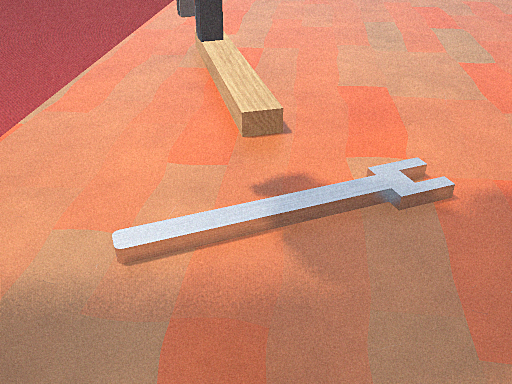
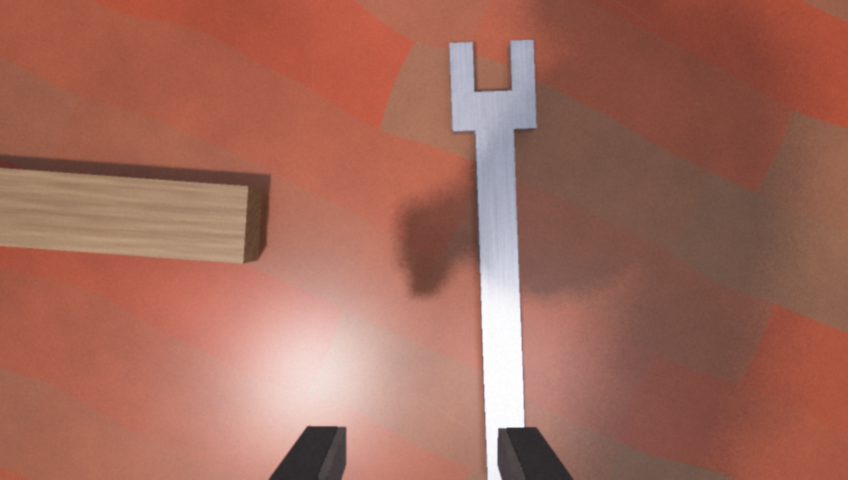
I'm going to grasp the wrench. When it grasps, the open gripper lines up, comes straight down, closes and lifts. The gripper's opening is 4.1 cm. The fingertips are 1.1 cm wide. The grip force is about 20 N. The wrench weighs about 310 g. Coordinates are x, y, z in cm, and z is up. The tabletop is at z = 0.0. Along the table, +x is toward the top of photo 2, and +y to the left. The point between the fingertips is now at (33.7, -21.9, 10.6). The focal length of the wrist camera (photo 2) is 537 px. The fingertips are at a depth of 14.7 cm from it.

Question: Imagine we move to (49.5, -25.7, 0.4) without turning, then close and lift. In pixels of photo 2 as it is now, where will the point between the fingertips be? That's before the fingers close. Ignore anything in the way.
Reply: (506, 10)

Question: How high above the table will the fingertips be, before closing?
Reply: 0.4 cm

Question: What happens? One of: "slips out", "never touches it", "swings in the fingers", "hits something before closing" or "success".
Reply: never touches it
